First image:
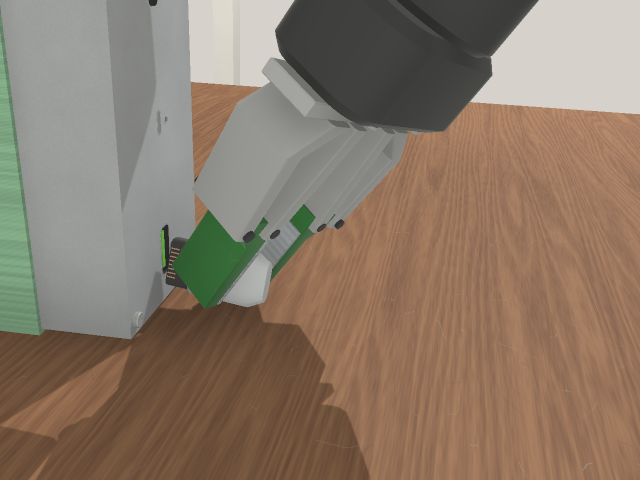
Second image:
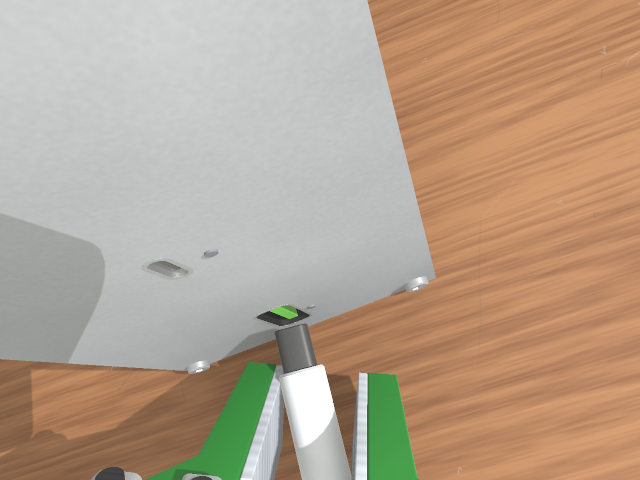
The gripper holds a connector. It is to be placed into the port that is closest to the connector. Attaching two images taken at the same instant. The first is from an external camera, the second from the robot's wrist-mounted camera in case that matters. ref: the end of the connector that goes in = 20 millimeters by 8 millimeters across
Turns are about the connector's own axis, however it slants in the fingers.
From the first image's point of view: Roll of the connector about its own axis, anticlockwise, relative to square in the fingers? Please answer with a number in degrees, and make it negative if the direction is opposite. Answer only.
-3.1
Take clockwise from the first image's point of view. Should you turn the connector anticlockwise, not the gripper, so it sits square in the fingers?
yes
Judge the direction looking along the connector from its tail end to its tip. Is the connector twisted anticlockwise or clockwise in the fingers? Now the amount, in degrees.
clockwise, 3.1°
